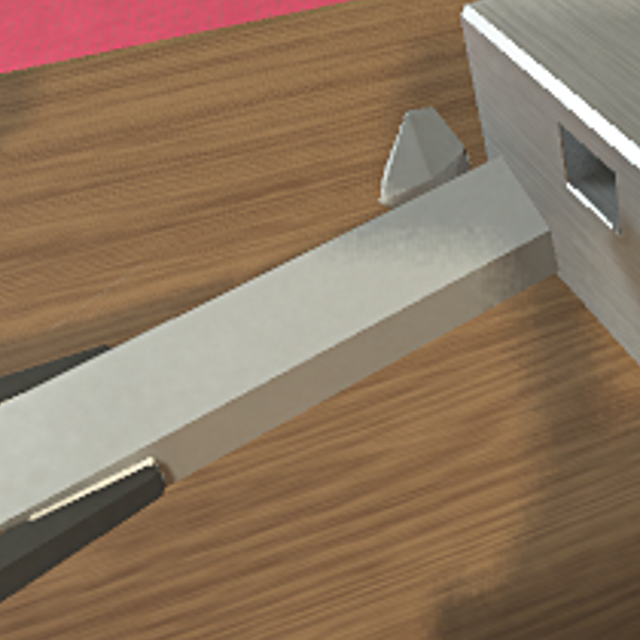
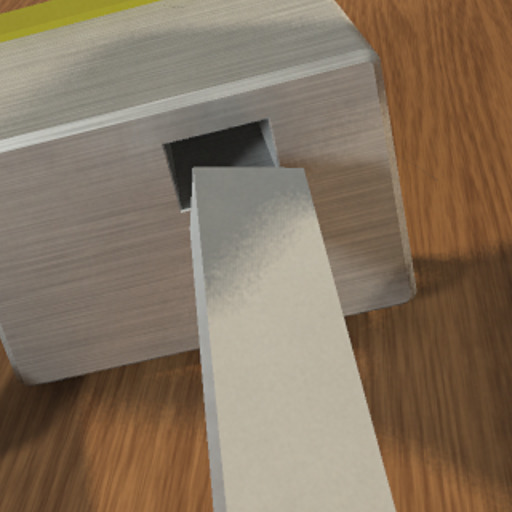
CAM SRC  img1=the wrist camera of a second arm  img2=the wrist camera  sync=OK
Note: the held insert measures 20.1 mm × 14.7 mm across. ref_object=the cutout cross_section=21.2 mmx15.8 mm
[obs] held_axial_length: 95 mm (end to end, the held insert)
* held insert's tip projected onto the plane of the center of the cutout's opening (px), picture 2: (234, 162)
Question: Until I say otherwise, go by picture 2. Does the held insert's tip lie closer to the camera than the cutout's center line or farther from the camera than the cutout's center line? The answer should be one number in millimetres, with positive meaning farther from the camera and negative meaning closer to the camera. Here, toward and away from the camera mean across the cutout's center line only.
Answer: 0
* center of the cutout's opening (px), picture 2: (224, 166)
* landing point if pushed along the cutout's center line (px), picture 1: (594, 183)
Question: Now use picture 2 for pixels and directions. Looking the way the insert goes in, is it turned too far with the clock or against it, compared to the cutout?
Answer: With it
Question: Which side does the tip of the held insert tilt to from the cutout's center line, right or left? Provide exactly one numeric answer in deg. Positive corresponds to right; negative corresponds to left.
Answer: +4
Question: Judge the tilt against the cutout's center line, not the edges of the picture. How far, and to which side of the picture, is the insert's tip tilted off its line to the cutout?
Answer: 4° to the right
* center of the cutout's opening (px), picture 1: (589, 179)
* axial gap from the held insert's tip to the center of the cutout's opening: 15 mm
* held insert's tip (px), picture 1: (530, 213)
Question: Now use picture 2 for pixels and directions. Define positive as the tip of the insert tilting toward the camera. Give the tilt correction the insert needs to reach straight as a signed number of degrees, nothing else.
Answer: -7
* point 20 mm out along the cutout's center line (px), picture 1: (500, 219)
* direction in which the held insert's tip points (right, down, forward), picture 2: [0.03, -0.54, 0.84]
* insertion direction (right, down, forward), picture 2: [-0.01, -0.41, 0.91]
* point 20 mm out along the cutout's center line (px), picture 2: (238, 217)
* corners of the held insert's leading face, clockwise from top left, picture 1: (501, 155), (550, 229), (559, 270), (512, 198)
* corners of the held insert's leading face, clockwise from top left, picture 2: (193, 166), (303, 167), (295, 229), (189, 228)
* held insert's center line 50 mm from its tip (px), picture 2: (282, 418)
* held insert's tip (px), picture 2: (245, 198)
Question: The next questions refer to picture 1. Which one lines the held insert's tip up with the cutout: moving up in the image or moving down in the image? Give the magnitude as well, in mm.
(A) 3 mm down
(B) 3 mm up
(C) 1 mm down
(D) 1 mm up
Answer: D
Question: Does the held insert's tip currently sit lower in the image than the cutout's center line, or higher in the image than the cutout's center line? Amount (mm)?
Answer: lower, 1 mm
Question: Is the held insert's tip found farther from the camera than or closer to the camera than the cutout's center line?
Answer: closer
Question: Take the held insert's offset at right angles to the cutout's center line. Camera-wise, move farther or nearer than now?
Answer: Farther
